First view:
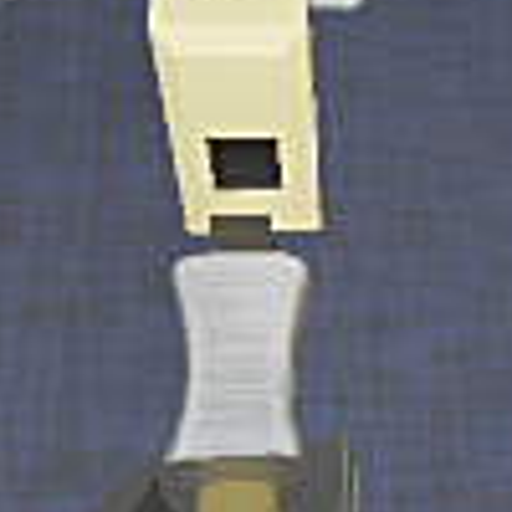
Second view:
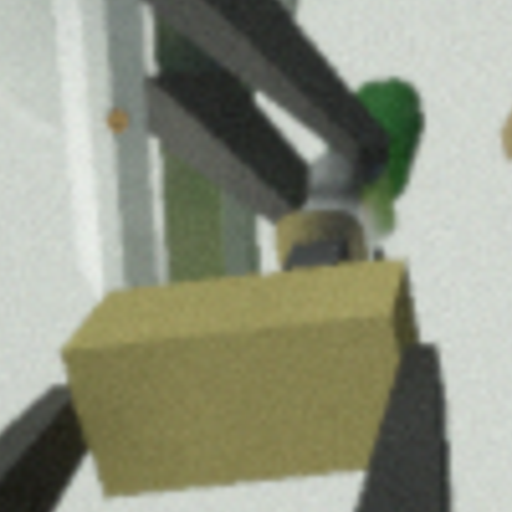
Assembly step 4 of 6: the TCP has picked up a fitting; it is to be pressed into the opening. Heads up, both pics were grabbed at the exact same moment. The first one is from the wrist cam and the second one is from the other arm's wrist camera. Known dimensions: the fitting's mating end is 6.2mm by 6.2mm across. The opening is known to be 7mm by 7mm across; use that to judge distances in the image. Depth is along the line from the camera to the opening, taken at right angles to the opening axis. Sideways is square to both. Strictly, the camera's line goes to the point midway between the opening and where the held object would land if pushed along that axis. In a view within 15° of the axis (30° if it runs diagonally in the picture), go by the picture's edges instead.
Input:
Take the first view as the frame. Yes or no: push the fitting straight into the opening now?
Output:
Yes. It's lined up and straight, so slide it straight in.
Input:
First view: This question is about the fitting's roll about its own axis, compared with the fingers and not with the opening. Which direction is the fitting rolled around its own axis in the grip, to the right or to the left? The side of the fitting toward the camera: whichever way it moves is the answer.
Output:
Right
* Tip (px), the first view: (243, 235)
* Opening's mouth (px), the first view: (245, 164)
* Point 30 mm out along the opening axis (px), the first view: (241, 378)
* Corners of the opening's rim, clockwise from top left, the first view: (209, 141), (274, 140), (279, 187), (216, 189)
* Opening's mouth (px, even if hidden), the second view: (298, 334)
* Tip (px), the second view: (313, 292)
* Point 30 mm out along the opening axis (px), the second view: (342, 232)
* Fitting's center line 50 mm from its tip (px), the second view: (369, 158)
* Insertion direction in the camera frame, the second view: [0.01, 0.40, -0.92]
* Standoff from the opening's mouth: 11.1 mm
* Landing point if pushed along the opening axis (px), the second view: (295, 334)
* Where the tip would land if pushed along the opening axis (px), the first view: (244, 162)
